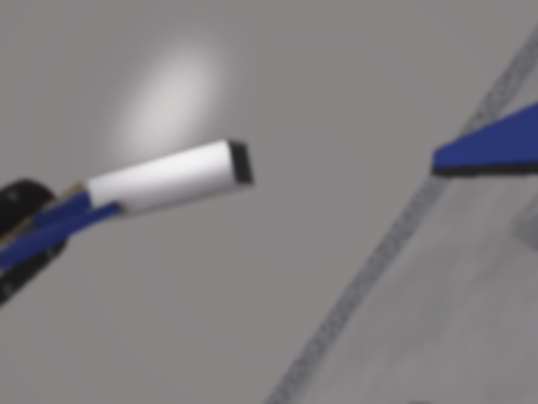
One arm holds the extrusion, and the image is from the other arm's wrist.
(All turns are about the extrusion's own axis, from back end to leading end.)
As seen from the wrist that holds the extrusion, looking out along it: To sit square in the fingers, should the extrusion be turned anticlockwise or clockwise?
clockwise
